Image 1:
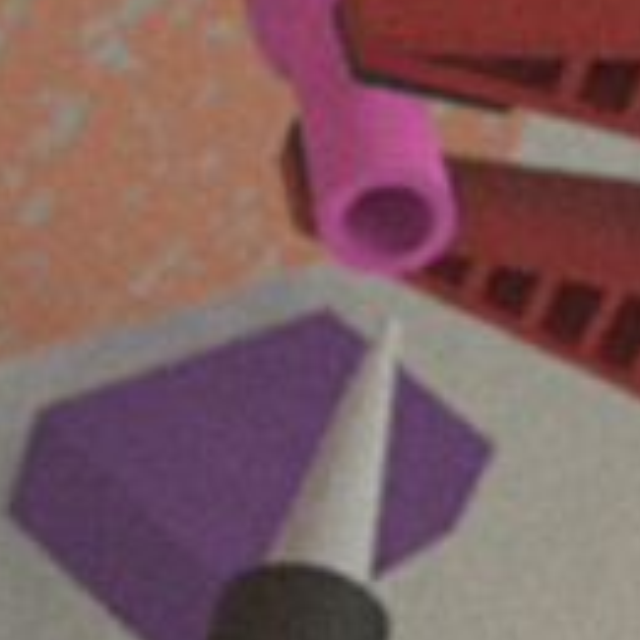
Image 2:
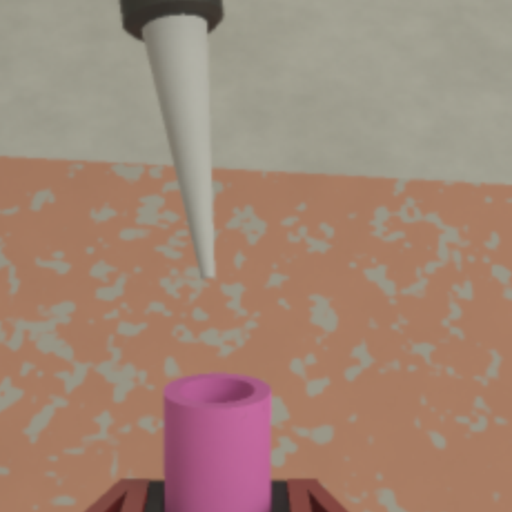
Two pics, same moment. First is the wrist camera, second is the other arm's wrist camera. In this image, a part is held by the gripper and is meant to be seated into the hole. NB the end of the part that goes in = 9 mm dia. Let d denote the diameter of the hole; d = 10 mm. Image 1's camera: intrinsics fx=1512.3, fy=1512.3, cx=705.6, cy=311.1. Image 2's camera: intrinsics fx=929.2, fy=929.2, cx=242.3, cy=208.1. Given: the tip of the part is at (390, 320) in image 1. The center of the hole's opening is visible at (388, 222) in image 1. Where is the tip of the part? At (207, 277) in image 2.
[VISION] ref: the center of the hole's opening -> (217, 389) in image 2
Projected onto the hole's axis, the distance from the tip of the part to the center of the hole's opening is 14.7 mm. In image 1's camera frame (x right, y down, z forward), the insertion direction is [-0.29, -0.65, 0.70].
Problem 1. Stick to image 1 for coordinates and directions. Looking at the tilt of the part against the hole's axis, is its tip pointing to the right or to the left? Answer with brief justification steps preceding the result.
Tip at (390, 320)
30 mm back along its center line: (320, 562)
If it were straight, that would be at (441, 552)
The difference has a component of 120.0 px to the left
At about 12.28 px/mm, that's 120.0 / 12.28 = 9.8 mm
Its back end leans asin(9.8 / 30) = 19° that way, so its tip points to the right
So: Right
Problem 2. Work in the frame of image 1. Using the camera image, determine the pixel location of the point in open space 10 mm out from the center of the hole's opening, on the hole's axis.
(402, 283)
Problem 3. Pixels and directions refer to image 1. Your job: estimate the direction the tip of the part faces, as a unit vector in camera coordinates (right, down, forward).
[0.04, -0.67, 0.74]
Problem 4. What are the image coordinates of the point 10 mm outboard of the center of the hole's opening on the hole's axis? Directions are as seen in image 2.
(216, 315)
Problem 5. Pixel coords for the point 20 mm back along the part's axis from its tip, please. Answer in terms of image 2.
(188, 131)
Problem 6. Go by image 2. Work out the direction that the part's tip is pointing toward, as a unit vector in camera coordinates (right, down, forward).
[0.14, 0.98, -0.17]
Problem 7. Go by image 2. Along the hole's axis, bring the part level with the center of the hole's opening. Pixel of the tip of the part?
(208, 386)
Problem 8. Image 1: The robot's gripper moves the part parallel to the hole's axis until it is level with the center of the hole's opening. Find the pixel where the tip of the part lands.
(370, 228)
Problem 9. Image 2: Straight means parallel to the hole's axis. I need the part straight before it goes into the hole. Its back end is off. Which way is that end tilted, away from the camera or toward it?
Away from the camera.
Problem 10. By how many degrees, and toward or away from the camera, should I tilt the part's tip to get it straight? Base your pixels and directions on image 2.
18 degrees, away from the camera.
